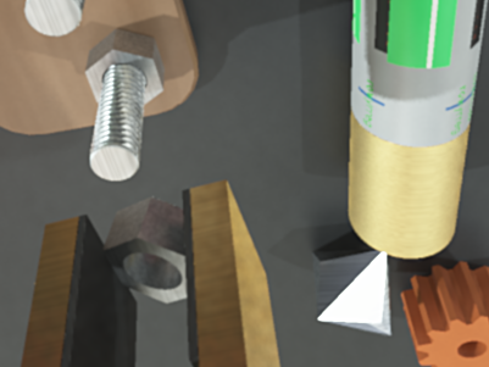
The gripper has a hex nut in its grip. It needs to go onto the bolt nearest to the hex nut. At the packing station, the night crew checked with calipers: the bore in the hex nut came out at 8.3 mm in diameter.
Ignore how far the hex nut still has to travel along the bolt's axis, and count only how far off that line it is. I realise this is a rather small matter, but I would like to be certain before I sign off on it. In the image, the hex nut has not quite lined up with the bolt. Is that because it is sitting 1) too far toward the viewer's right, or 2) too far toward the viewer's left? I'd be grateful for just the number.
1
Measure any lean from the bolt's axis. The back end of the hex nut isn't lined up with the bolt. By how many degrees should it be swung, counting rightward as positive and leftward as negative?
+13°
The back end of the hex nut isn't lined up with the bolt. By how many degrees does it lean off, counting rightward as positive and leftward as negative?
-13°
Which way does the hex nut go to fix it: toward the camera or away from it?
Away from the camera, 0.9 mm.
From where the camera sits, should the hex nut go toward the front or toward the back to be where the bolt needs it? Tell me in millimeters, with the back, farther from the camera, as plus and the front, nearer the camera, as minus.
+0.9 mm
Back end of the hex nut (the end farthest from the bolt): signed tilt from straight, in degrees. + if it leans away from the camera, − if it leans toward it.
7°
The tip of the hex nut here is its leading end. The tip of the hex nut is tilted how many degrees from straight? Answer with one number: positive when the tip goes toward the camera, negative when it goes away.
+7°
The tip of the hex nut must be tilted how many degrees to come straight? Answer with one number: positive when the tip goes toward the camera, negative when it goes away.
-7°
